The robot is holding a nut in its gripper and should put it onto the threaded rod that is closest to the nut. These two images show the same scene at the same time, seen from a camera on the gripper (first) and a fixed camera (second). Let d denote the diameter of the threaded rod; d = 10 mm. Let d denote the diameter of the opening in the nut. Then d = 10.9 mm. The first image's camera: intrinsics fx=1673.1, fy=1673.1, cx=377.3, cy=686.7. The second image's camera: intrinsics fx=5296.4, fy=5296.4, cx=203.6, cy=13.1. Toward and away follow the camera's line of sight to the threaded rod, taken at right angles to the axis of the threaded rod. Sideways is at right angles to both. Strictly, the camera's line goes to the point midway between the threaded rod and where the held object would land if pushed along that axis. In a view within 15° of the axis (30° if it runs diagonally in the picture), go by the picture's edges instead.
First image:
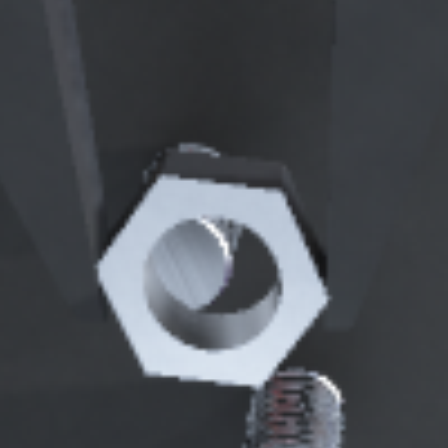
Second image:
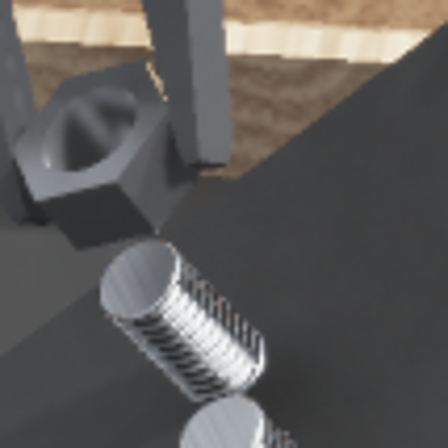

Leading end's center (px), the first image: [218, 251]
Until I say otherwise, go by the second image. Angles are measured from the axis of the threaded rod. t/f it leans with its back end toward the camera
false
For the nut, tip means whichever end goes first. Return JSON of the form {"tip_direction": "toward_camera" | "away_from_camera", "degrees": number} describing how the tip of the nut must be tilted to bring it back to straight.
{"tip_direction": "away_from_camera", "degrees": 3.1}
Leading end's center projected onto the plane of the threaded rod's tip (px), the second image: [177, 227]
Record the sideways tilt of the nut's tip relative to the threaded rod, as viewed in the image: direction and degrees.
Left, 3.8°
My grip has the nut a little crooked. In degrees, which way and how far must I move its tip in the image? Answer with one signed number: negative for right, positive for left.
-3.8°
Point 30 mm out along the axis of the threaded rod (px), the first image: [137, 423]
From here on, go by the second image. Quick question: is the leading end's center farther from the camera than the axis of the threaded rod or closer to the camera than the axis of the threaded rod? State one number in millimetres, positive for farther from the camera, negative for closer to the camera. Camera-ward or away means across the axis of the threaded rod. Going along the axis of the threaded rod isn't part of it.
1.3
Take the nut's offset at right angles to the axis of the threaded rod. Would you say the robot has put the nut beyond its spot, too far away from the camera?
Yes
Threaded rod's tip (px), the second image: [137, 278]
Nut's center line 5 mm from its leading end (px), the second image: [107, 150]
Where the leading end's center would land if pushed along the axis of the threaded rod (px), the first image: [226, 213]
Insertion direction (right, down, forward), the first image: [0.00, -0.60, 0.80]
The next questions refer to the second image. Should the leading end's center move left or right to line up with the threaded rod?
Left
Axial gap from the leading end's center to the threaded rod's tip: 8.6 mm
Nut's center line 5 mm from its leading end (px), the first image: [215, 270]
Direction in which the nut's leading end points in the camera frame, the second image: [0.49, 0.63, 0.60]
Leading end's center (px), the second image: [132, 181]
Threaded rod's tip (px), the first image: [176, 263]
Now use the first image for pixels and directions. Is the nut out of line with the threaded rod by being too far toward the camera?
Yes
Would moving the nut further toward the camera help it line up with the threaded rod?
No
